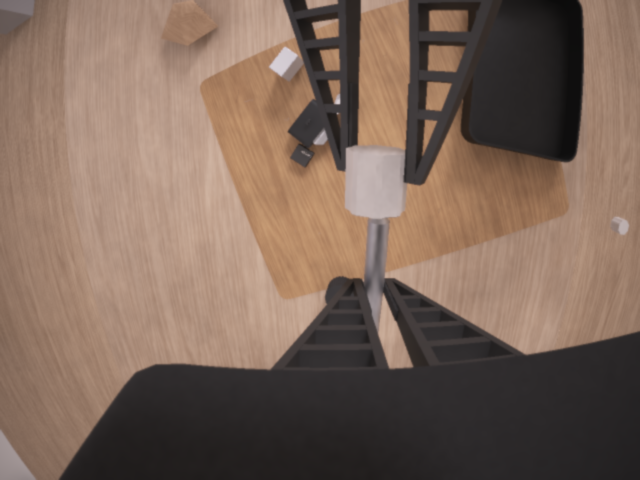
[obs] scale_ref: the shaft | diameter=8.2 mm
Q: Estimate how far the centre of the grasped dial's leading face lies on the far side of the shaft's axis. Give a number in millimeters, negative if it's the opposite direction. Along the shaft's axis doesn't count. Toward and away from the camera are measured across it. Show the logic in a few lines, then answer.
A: Leading end at (374,208), shaft at (379,216)
Gap along the axis ≈ 6.3 mm
Pushed straight on, it lands at (373,226)
Its miss has a component of 10.9 px towards the camera
Scale that way ≈ 1.01 px/mm
Offset = 10.9 / 1.01 = 10.8 mm
Answer: -10.8
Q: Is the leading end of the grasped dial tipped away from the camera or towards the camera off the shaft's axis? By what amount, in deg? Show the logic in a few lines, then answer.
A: If it were straight, the grasped dial would be seen about 71° from end-on
It's seen about 71° from end-on
Its back end leans 71 - 71 = 0°
Answer: 0°
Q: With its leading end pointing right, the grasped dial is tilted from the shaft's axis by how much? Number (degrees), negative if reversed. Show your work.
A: Leading end at (374,208)
10 mm back along its center line: (376,179)
If it were straight, that would be at (376,179)
The difference has a component of 0.0 px right
At about 3.14 px/mm, that's 0.0 / 3.14 = 0.0 mm
Its back end leans asin(0.0 / 10) = 0° that way
Answer: 0
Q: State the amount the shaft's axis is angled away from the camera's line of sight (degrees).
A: 70
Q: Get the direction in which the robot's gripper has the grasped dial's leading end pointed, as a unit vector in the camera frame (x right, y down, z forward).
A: [0.00, 0.91, 0.41]
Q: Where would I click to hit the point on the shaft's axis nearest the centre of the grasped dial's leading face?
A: (380,199)
